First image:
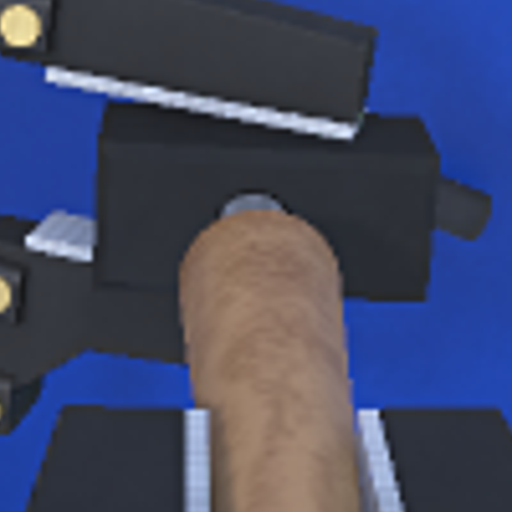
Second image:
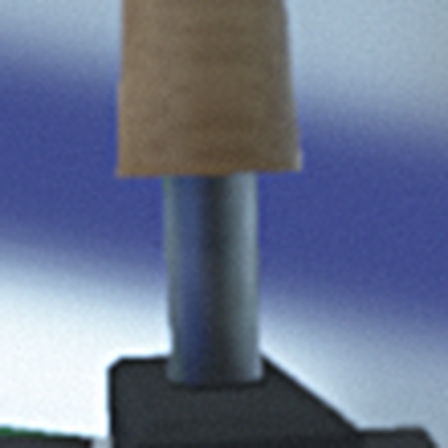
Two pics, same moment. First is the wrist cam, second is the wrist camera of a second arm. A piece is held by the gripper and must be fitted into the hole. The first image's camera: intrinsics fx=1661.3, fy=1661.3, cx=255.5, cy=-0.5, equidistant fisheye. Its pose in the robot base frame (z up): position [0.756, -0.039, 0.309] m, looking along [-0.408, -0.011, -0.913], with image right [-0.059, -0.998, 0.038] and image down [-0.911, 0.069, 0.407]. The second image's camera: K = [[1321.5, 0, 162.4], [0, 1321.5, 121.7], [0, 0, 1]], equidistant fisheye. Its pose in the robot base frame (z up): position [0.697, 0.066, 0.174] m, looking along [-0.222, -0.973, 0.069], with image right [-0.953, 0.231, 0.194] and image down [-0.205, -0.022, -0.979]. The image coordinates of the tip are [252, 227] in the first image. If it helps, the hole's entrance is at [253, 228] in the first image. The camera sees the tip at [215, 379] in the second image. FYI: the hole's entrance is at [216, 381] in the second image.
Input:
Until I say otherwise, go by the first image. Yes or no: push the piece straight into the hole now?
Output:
Yes. It's lined up and straight, so guide it straight in.
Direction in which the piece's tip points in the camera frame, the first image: [-0.04, -0.19, 0.98]
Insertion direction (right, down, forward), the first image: [-0.04, -0.19, 0.98]
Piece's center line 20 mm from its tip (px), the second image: [208, 139]
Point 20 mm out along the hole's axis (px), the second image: [210, 141]
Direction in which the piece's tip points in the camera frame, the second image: [0.03, 1.00, -0.03]
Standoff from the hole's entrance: 0.02 cm
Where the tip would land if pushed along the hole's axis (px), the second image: [215, 381]
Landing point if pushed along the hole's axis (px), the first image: [252, 227]
